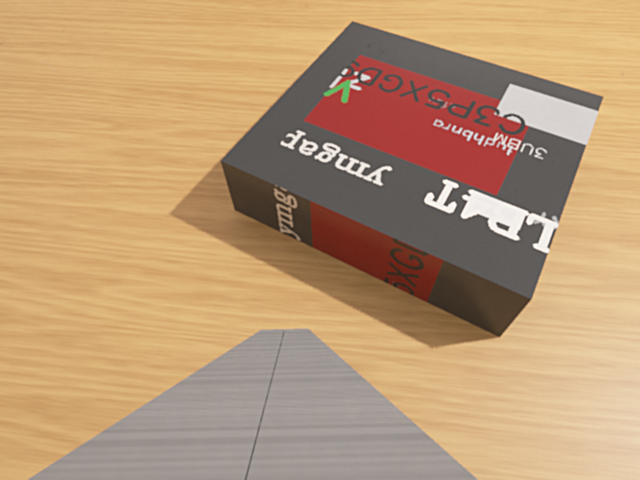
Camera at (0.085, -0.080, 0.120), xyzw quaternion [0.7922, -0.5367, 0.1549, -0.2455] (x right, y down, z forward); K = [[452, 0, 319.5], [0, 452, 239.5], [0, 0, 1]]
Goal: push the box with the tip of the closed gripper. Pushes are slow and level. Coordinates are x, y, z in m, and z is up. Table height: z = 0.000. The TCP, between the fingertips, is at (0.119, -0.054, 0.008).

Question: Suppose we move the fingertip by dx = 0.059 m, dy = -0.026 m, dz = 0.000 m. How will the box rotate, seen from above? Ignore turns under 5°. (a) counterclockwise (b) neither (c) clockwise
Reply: a
